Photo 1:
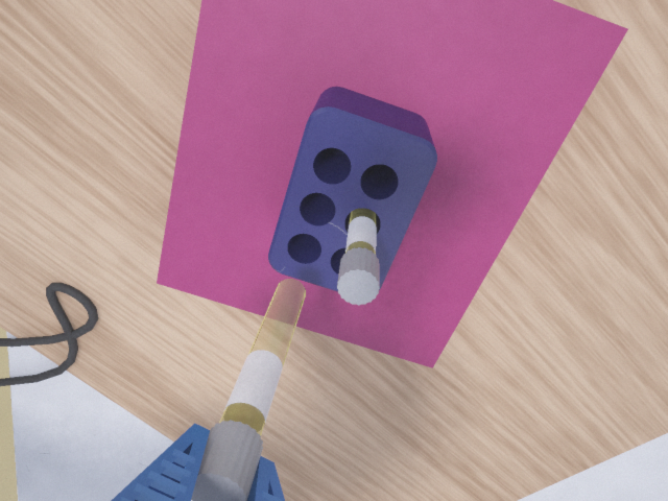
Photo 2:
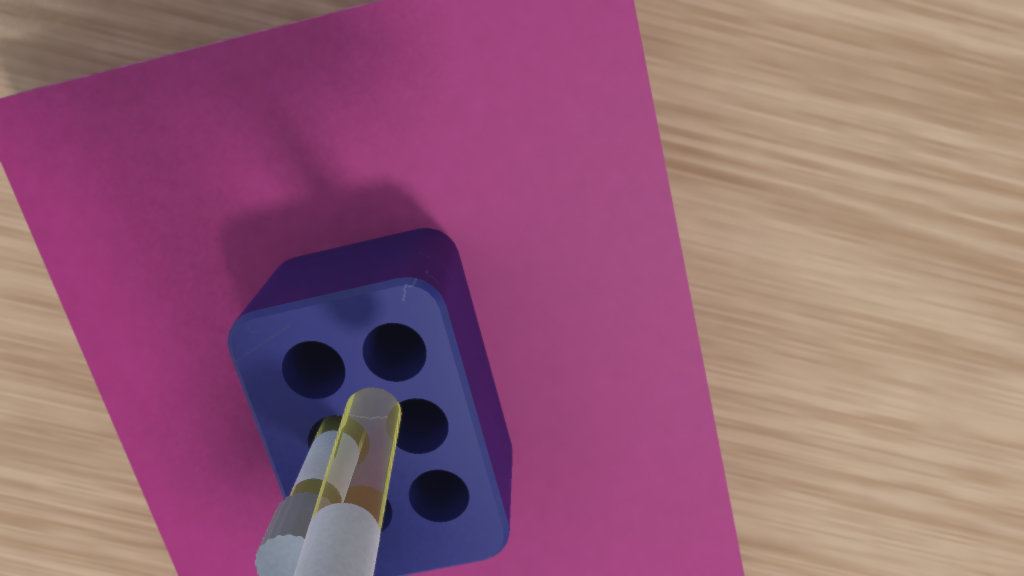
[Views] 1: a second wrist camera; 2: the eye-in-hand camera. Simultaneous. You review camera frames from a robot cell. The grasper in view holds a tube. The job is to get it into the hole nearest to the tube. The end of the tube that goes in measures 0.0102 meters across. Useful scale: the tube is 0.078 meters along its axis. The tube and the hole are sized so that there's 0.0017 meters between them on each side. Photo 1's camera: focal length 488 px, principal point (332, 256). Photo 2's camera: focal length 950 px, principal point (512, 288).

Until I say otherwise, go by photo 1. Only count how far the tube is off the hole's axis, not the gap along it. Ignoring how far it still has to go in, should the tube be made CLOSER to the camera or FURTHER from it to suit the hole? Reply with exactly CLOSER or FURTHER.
CLOSER
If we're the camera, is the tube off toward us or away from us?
away from us
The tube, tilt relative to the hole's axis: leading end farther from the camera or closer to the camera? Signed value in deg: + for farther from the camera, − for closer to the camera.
+1
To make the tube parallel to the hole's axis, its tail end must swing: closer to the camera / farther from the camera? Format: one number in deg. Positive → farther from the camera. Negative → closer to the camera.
+1
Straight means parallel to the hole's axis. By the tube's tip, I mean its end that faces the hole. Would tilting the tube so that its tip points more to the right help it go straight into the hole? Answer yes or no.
no
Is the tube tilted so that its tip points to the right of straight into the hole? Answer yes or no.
yes
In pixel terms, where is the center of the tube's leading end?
(291, 290)
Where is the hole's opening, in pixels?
(304, 248)
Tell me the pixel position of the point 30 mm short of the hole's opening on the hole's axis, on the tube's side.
(292, 291)
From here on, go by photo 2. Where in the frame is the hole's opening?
(394, 352)
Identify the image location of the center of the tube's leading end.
(373, 410)
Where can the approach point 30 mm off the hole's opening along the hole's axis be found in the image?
(371, 419)
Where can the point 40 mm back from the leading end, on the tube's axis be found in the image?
(342, 538)
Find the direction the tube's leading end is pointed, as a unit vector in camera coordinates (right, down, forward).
[-0.03, -0.34, 0.94]
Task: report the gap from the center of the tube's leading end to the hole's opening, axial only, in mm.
28.3 mm
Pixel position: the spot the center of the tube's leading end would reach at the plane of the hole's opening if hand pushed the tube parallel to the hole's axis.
(394, 348)
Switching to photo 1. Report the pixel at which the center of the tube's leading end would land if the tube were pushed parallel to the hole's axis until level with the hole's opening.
(303, 250)
